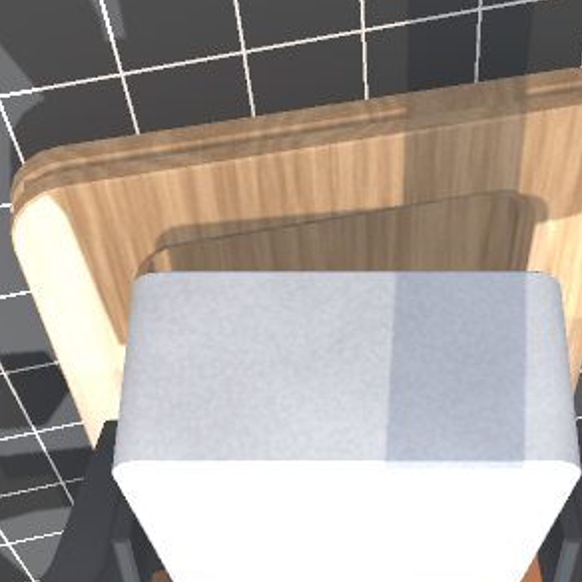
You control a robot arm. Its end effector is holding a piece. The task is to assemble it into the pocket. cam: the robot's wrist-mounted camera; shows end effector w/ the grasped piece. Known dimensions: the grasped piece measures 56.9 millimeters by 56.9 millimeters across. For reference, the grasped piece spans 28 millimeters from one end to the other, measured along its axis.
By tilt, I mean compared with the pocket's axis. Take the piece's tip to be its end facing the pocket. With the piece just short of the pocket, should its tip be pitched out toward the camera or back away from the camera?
Back away from the camera
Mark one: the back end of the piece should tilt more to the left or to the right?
right
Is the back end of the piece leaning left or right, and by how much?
Left, 14.8°
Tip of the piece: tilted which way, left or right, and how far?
14.8° to the right
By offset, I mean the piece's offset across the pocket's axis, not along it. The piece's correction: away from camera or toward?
Away from the camera.
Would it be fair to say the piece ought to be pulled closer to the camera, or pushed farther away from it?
pushed
